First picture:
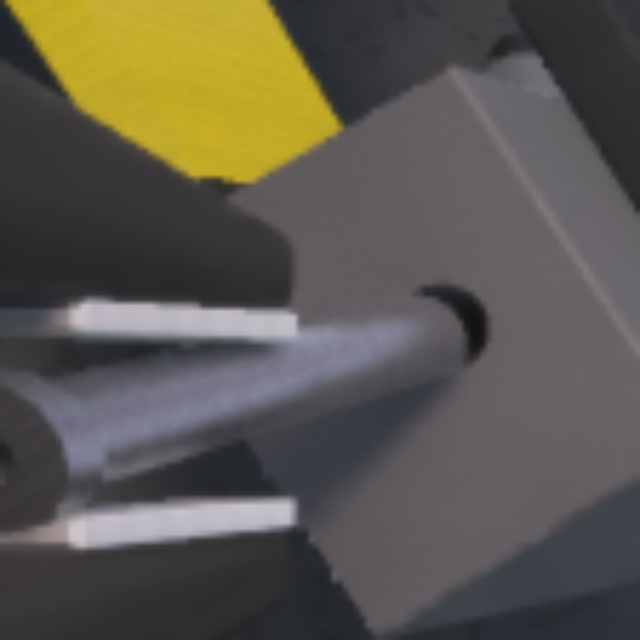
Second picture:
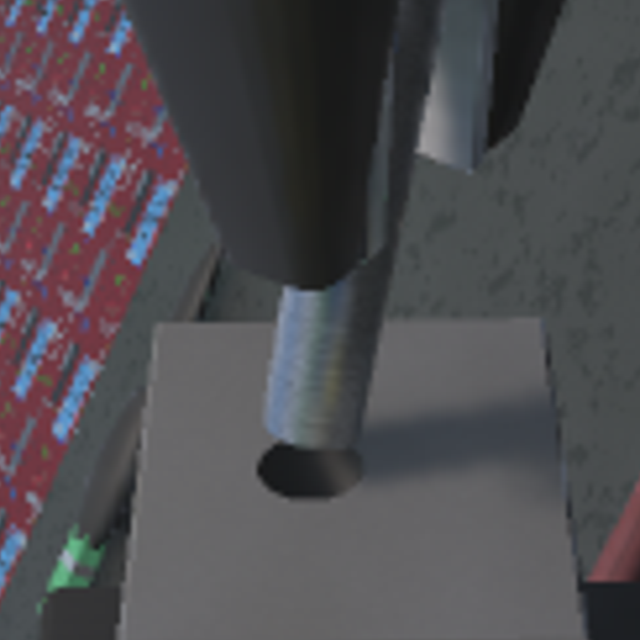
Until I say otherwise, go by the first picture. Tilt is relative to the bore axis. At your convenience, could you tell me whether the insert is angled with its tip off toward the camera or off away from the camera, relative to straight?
Toward

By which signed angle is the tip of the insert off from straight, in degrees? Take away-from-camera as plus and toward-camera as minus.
-3°

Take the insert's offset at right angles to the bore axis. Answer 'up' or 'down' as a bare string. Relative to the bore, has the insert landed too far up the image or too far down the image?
down

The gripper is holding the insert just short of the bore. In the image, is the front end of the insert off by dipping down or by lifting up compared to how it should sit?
up

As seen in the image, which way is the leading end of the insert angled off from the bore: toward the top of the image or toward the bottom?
top

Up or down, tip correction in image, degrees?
Down 15°
